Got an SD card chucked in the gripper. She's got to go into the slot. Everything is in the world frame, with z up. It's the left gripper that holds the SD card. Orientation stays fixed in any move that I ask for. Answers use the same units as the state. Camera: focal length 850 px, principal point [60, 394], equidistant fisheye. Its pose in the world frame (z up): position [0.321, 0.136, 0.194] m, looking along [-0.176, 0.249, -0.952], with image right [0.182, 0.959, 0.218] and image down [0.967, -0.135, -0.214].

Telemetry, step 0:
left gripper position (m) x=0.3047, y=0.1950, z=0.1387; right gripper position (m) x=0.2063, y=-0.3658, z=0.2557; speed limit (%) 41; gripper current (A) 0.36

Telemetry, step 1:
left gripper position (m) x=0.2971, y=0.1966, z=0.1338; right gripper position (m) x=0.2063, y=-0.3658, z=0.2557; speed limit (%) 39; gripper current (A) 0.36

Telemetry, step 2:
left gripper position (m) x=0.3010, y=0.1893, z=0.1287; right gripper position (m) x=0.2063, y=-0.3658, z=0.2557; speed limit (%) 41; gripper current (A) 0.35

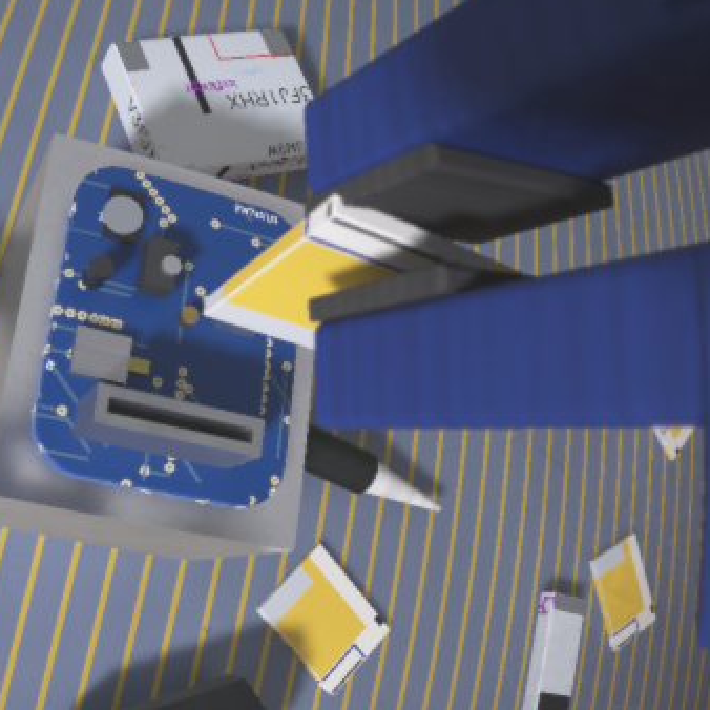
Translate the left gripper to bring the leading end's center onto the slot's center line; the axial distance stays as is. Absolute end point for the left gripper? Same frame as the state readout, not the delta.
x=0.3053, y=0.1855, z=0.1287
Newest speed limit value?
41%
